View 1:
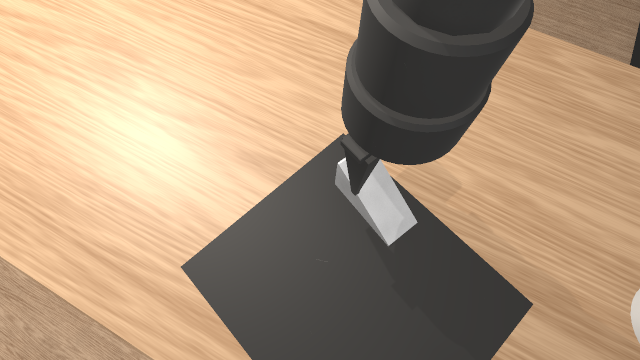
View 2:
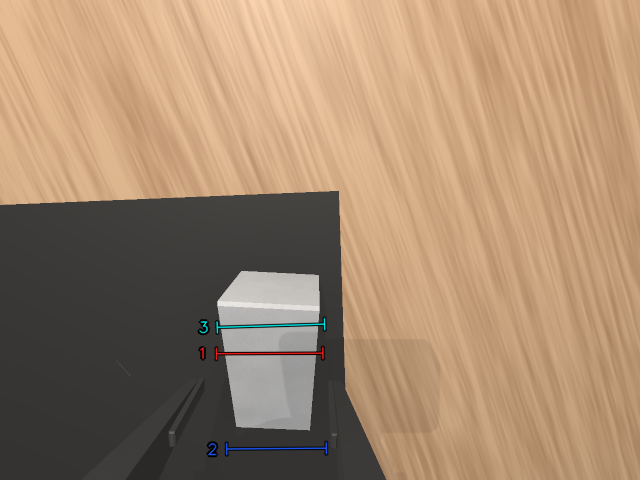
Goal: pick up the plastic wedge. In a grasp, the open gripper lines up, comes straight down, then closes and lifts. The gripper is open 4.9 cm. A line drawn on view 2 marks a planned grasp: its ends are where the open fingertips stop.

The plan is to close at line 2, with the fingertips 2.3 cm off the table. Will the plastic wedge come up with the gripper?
No.
